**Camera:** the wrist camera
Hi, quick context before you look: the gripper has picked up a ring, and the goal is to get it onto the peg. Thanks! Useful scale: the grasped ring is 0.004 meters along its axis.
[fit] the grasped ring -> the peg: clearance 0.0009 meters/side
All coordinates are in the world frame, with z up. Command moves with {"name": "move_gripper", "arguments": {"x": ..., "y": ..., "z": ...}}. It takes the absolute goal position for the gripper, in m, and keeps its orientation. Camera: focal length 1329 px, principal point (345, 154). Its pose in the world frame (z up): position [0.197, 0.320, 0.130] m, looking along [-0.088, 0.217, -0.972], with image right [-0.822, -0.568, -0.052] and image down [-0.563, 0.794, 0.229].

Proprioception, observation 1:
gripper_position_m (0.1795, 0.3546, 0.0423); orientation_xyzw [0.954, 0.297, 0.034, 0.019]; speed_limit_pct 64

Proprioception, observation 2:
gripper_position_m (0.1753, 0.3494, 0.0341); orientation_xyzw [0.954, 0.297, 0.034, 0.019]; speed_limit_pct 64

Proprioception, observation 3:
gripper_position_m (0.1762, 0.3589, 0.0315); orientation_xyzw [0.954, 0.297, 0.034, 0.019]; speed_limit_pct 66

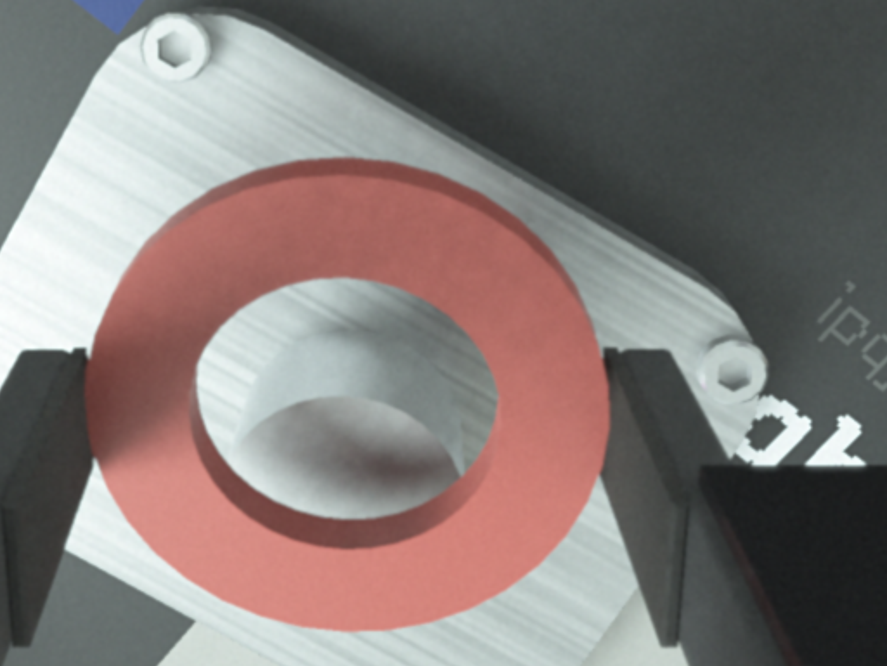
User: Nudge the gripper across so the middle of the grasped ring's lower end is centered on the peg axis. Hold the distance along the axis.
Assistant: {"name": "move_gripper", "arguments": {"x": 0.1683, "y": 0.3720, "z": 0.0315}}

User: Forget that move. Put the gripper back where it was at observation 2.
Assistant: {"name": "move_gripper", "arguments": {"x": 0.1753, "y": 0.3494, "z": 0.0341}}
